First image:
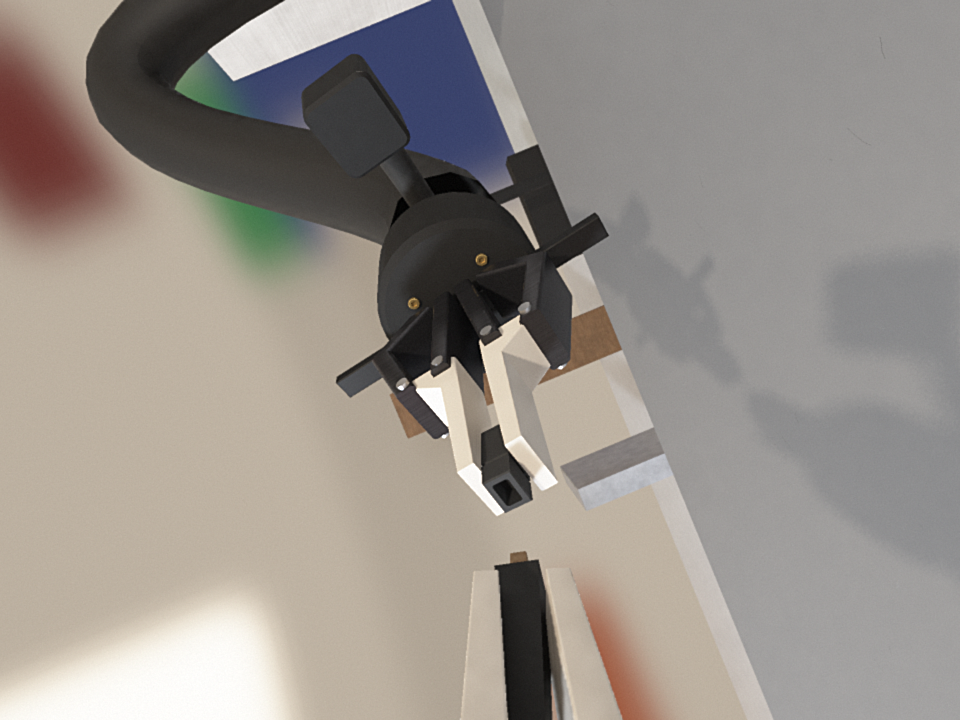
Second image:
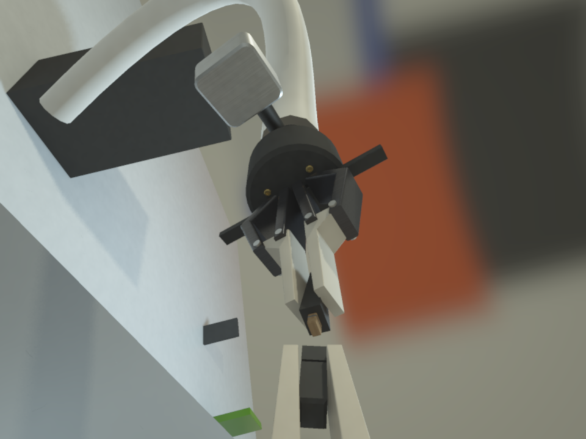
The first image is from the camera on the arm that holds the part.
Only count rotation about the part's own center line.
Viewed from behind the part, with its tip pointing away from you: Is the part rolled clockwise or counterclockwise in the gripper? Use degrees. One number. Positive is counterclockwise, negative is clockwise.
10
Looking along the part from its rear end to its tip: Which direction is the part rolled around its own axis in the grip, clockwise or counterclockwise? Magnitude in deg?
counterclockwise, 10°
